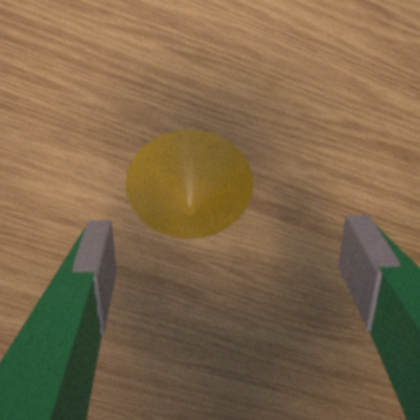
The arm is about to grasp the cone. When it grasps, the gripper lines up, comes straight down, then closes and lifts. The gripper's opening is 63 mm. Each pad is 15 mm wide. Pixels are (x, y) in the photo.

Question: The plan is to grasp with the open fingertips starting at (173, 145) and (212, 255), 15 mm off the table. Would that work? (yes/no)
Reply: no
